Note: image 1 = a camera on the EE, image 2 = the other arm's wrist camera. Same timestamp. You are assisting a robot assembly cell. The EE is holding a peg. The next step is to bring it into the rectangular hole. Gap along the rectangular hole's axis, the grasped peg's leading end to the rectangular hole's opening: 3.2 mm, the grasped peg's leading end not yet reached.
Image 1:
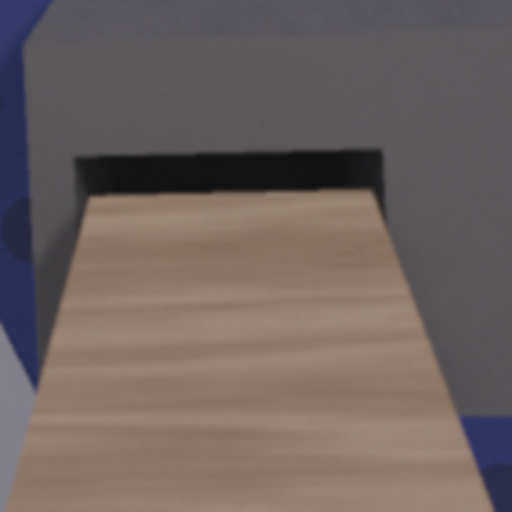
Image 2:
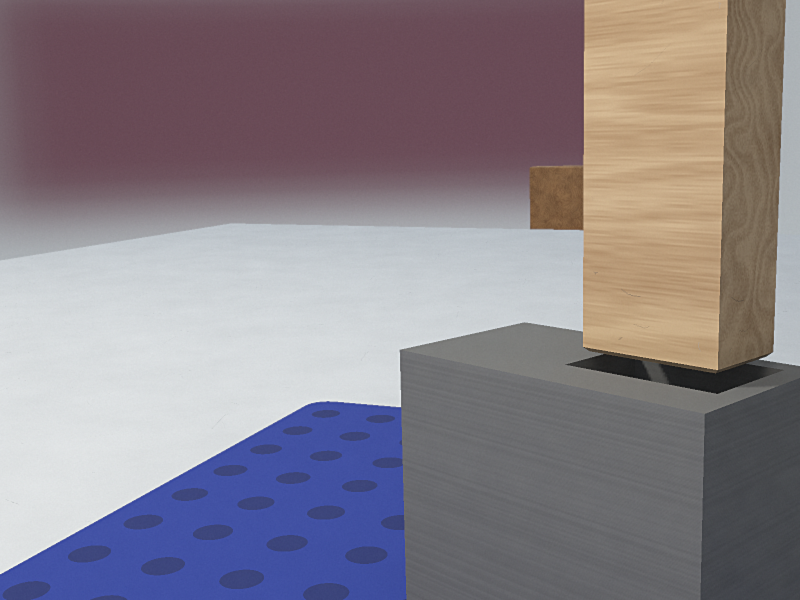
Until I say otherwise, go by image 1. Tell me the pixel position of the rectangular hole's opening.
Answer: [232, 262]
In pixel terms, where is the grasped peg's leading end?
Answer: [233, 284]
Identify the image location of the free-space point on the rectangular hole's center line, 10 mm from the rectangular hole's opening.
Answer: [233, 292]
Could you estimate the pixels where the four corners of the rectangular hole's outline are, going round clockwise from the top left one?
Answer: [73, 156], [383, 148], [394, 370], [83, 374]
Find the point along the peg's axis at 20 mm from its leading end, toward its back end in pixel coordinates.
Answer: [237, 353]
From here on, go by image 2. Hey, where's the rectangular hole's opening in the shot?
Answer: [672, 367]
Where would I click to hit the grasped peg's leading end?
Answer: [675, 353]
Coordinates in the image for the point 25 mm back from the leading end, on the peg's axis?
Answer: [677, 257]
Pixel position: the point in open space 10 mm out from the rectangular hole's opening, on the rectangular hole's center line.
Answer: [672, 328]
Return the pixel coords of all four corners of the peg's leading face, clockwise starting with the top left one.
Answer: [589, 351], [642, 337], [766, 356], [715, 373]
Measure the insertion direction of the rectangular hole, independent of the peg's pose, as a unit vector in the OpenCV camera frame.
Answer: [0.03, 0.99, 0.16]
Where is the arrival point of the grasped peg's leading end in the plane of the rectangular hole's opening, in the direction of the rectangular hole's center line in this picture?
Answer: [675, 365]
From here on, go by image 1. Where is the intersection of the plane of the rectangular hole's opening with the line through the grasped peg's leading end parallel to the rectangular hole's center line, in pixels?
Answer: [233, 275]
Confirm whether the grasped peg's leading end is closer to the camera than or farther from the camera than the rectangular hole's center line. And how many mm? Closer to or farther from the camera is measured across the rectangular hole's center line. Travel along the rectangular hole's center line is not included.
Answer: 1.8 mm farther
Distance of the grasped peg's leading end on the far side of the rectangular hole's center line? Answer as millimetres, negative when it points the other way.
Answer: 1.8
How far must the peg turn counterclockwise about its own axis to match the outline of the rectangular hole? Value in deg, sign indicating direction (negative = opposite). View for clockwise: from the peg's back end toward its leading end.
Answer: 0
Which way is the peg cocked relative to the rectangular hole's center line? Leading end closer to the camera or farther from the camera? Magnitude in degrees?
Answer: 0 deg
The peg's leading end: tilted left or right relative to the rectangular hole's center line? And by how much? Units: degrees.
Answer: 0 deg
